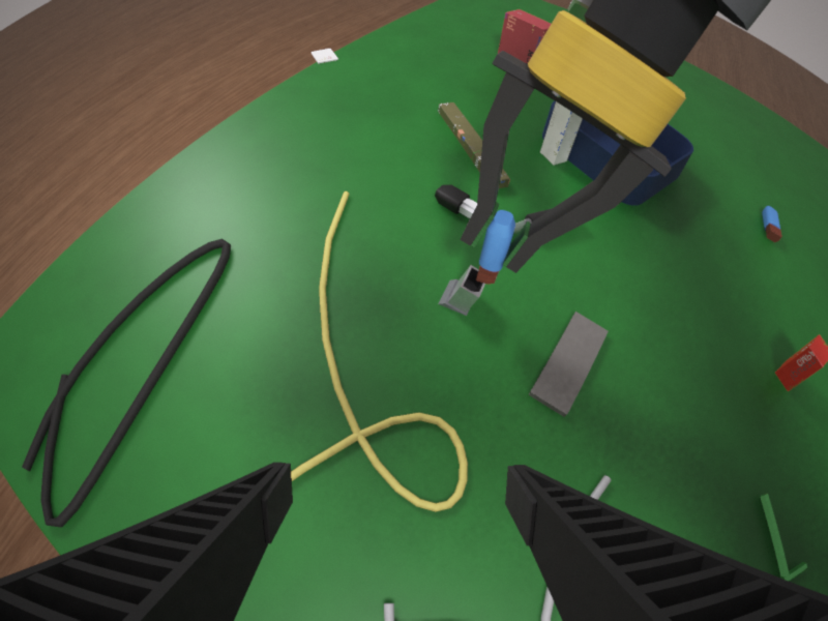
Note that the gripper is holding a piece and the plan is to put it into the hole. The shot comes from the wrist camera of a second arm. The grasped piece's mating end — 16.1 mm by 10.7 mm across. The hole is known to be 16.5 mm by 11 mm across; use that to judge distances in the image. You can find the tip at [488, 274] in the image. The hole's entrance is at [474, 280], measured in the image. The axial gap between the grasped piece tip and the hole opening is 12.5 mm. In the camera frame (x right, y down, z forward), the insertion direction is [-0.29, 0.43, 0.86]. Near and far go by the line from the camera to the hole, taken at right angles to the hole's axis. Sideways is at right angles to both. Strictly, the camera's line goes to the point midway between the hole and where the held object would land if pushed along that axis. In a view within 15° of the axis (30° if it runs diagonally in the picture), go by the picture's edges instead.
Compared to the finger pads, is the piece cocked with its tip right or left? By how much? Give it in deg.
Right, 16°
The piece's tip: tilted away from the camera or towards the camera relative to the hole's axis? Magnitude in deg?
0°
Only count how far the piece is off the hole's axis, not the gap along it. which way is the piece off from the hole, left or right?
right
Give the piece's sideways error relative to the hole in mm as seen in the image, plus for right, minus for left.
+3.9 mm
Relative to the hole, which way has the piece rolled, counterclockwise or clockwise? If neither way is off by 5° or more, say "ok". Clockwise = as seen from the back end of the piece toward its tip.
ok
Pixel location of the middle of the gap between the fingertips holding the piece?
[491, 248]
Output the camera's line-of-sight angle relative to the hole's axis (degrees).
39°
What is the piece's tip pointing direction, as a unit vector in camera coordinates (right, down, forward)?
[-0.06, 0.60, 0.80]
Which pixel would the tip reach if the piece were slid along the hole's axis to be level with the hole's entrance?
[480, 284]
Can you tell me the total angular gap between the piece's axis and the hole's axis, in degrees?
17°
